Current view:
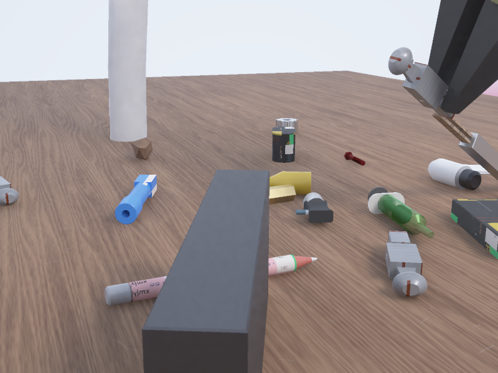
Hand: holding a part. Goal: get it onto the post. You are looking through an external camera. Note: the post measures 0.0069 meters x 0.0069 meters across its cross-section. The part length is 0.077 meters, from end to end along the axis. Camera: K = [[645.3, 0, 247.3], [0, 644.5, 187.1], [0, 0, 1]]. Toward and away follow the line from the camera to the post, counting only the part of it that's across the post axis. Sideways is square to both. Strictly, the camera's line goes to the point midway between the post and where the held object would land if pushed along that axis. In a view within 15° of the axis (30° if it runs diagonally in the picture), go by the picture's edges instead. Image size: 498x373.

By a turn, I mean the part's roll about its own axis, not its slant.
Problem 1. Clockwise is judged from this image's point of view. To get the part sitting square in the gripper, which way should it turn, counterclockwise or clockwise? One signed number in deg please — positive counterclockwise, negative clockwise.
-18
